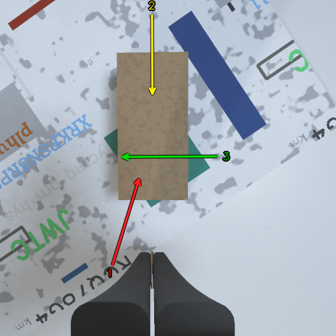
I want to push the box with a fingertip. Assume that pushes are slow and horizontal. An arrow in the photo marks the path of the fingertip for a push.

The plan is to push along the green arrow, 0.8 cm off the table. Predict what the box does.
It slides, and turns clockwise by about 55° (seen from above).
